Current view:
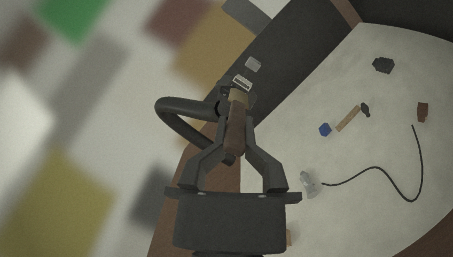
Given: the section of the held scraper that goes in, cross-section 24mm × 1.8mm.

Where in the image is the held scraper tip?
[239, 90]
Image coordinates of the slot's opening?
[242, 83]
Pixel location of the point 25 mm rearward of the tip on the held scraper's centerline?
[238, 96]
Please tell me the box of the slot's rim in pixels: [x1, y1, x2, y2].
[234, 77, 250, 89]
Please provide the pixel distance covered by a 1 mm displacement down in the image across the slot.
0.6
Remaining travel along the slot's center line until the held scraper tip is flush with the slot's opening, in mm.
Hard to tell from nearly end-on: roughly 45 to 73 mm. A side view would help.
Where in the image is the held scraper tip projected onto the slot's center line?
[237, 90]
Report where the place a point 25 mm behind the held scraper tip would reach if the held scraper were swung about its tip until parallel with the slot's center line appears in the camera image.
[236, 94]
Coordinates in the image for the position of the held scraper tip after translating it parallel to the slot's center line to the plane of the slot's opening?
[243, 83]
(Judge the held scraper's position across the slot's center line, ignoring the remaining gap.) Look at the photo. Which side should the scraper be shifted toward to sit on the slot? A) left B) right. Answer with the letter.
A
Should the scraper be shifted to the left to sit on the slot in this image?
Yes
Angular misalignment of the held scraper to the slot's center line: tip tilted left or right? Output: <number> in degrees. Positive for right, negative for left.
-6
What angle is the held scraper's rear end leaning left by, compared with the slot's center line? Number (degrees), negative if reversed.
-6
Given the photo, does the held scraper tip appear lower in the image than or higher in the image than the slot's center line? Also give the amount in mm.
0.1 mm lower
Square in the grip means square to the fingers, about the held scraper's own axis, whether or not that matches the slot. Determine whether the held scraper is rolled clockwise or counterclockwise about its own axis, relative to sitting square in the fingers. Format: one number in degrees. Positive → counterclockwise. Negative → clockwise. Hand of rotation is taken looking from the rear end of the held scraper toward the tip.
-25
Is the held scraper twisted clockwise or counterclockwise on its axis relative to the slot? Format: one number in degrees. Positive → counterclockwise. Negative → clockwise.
7
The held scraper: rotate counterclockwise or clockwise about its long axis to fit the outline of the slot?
clockwise
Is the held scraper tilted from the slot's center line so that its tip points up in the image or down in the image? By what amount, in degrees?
6° up
